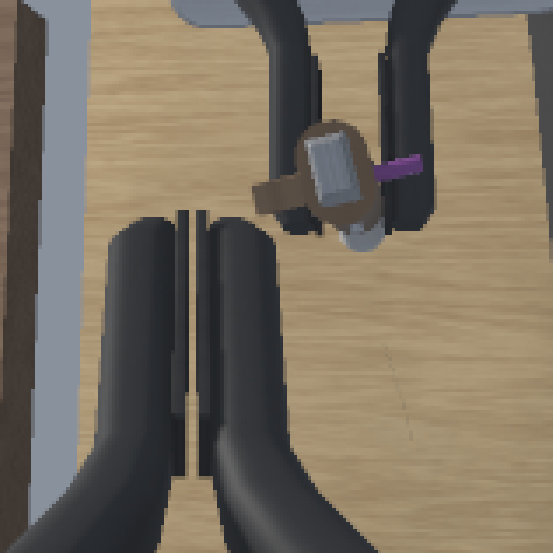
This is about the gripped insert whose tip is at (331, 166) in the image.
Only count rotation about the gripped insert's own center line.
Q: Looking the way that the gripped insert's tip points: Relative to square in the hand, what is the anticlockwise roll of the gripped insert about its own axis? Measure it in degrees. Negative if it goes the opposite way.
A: -11
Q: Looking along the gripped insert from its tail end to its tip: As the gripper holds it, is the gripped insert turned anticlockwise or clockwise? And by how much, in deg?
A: 11° clockwise
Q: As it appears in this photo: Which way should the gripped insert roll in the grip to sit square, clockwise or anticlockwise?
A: Clockwise
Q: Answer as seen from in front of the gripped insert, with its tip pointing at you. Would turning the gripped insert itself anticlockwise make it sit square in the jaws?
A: No
